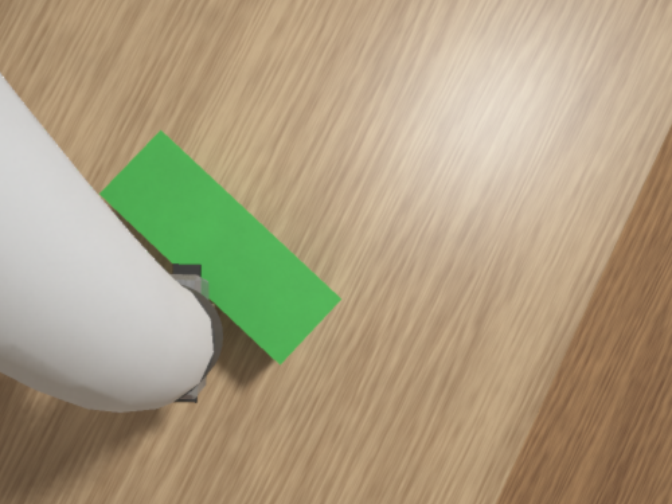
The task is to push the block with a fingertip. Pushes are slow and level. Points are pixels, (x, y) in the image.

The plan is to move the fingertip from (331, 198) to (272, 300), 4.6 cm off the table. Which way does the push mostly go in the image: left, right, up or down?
down

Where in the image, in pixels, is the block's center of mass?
(222, 250)

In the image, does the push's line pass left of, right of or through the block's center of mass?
Right of it

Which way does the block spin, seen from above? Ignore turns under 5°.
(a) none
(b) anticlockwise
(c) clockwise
c
